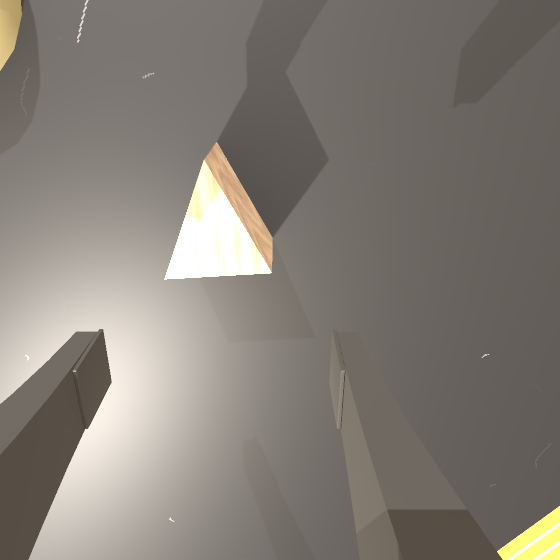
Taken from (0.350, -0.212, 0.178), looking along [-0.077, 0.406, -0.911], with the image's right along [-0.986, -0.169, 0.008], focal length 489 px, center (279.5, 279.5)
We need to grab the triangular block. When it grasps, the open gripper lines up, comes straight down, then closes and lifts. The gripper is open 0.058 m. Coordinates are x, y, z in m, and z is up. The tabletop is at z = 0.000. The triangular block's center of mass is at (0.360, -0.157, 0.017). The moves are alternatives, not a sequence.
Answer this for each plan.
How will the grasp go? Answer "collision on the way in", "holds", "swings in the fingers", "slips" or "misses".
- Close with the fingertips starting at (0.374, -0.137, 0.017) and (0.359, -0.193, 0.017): holds
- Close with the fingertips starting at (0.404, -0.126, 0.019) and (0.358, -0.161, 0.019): collision on the way in
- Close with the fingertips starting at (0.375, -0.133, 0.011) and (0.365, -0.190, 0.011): holds
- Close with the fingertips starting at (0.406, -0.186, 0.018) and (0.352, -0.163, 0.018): collision on the way in
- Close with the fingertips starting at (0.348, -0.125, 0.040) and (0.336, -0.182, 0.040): misses
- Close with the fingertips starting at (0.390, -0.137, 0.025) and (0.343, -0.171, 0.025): holds
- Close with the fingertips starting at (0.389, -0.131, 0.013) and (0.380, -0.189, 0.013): misses
